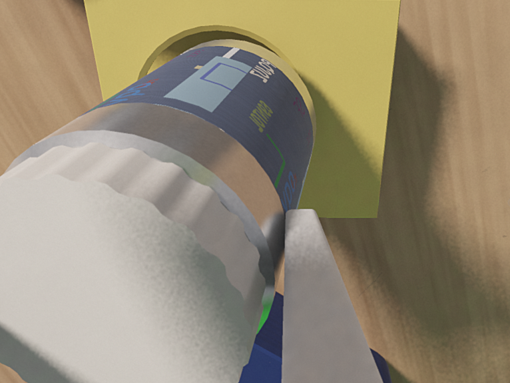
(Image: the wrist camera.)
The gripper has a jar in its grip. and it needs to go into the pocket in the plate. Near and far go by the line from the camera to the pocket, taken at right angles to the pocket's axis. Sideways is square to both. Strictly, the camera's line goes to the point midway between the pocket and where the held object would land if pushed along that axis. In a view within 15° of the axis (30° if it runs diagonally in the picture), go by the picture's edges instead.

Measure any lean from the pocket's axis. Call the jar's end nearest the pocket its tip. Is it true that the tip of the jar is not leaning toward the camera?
No
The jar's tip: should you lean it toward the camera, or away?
away
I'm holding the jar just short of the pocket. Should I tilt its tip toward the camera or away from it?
Away from the camera.
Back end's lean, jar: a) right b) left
b
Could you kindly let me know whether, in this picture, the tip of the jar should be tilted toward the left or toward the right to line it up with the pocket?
The tip should be tilted toward the left.
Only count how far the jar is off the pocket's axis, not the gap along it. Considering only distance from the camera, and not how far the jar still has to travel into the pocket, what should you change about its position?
Move it farther from the camera
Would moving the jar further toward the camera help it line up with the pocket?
No
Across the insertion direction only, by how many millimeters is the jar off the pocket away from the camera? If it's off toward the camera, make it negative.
-3 mm
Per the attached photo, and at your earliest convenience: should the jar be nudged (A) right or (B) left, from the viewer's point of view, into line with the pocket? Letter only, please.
B
